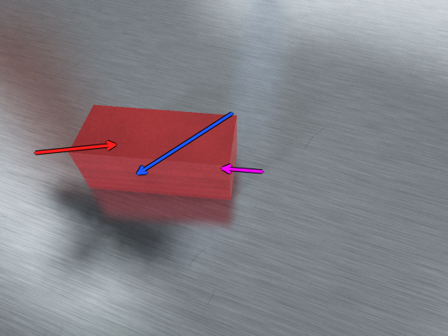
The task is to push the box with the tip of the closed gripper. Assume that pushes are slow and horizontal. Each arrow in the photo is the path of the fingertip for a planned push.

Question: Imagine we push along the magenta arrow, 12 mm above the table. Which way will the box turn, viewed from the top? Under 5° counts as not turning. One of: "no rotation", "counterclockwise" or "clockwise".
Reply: no rotation
